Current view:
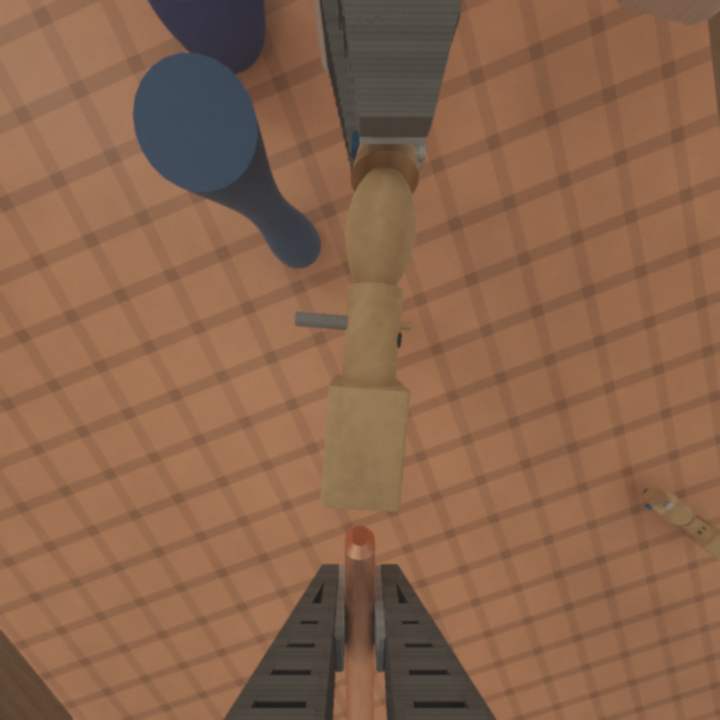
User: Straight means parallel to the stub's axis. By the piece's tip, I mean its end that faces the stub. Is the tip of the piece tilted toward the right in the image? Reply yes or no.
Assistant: no

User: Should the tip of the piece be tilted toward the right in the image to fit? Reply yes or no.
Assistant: yes

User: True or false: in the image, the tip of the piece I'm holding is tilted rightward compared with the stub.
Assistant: False

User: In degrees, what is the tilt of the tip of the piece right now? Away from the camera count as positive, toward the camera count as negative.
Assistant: -3°

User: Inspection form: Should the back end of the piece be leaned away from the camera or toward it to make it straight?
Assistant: The back end should be leaned 3° toward the camera.
